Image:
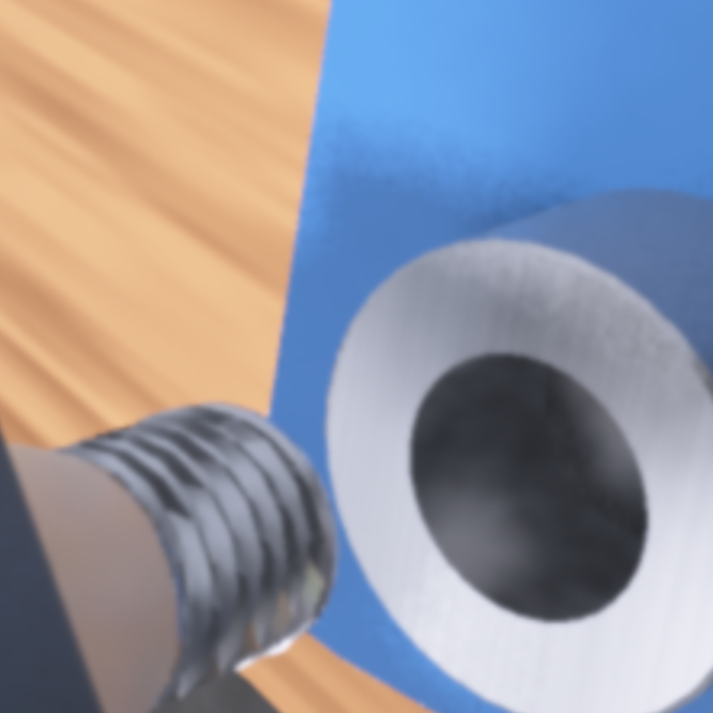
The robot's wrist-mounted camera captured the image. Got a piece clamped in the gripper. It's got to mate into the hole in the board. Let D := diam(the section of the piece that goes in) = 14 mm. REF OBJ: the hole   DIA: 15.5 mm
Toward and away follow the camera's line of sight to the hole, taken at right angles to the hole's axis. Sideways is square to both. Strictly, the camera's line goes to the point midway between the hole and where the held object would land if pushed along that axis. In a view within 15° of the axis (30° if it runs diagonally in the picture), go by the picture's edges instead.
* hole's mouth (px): (523, 488)
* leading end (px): (236, 524)
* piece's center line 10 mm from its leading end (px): (117, 571)
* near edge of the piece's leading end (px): (326, 481)
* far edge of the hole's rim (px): (427, 531)
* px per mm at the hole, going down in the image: 18.5
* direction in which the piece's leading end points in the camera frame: [0.70, -0.12, 0.71]
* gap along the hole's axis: 16.0 mm
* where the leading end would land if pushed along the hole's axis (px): (416, 444)
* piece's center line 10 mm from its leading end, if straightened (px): (108, 581)
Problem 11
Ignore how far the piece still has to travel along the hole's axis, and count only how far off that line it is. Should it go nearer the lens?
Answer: Yes
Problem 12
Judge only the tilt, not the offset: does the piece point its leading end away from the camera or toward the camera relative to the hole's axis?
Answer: away
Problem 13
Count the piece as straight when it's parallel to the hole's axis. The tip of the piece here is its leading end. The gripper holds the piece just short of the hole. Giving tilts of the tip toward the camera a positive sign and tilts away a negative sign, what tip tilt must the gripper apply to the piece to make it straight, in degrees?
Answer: +5.3°
